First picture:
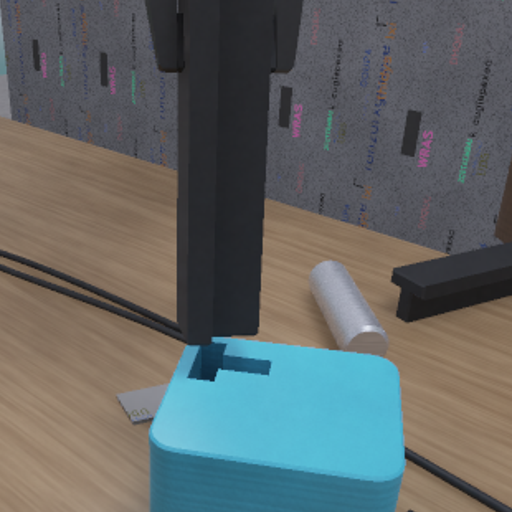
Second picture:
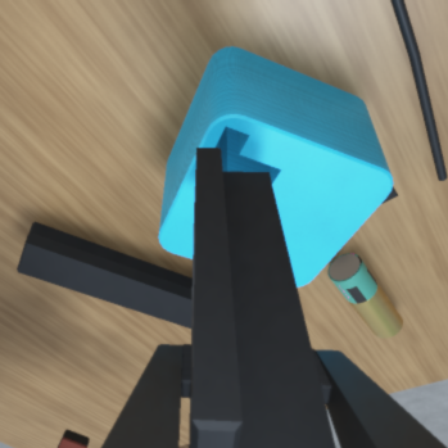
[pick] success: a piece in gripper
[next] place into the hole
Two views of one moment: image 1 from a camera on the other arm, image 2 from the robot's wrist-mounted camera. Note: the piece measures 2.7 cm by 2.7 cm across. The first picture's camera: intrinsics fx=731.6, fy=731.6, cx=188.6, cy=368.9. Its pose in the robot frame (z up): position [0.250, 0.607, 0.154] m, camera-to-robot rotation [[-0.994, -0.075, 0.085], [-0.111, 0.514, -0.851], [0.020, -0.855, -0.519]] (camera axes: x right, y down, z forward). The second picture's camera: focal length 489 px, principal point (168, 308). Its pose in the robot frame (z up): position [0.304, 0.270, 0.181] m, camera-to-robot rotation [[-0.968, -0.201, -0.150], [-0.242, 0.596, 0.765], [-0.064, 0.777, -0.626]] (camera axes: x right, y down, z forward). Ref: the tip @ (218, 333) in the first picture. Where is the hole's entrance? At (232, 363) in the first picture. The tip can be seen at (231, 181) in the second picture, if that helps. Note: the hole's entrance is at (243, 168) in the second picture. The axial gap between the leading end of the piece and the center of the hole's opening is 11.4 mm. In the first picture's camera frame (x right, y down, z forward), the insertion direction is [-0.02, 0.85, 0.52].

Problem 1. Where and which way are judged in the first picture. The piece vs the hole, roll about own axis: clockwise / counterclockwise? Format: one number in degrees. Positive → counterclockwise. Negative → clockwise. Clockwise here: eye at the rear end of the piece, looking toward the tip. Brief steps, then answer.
Across its tip, its midline runs from (184, 335) to (252, 332)
Matched to the hole, that would run from (185, 331) to (252, 336)
So it's rolled about 20° counterclockwise
=> 20
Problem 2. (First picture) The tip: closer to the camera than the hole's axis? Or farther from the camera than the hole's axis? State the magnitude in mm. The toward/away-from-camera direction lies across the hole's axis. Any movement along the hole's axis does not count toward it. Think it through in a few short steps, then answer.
The first picture: tip at (218, 333), hole at (232, 363)
The second picture: tip at (231, 181), hole at (243, 168)
Let g be the gap along the axis, d the offset away from the first picture's camera, and s the offset to the right in the first picture
s ≈ -5.5 mm
In the first picture it looks 10.3 mm out along the axis: 0.86 g + 0.51 d + 0.01 s = 10.3
In the second picture it looks 4.3 mm out along the axis: 0.58 g - 0.76 d + 0.29 s = 4.3
Solving: g = 11.5 mm, d = 1.0 mm
=> Farther, 1.0 mm
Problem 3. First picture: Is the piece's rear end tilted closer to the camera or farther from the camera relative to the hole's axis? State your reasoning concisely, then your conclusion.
If it were straight, the piece would be seen about 62° from end-on
It's seen about 72° from end-on
Its rear end leans 72 - 62 = 10° farther from the camera, so its tip points closer to the camera
=> Farther
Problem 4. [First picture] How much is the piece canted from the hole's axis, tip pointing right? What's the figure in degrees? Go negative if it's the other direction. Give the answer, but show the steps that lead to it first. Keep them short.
Tip at (218, 333)
50 mm back along its center line: (222, 191)
If it were straight, that would be at (225, 198)
The difference has a component of 3.5 px left
At about 3.03 px/mm, that's 3.5 / 3.03 = 1.2 mm
Its rear end leans asin(1.2 / 50) = 1° that way, so its tip points right
=> 1
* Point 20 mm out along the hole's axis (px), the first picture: (235, 314)
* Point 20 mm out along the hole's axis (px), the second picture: (244, 201)
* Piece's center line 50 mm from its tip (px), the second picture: (238, 258)
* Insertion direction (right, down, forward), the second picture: [0.06, -0.78, 0.63]
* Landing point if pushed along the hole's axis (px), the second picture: (230, 163)
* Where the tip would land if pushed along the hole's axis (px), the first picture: (217, 361)
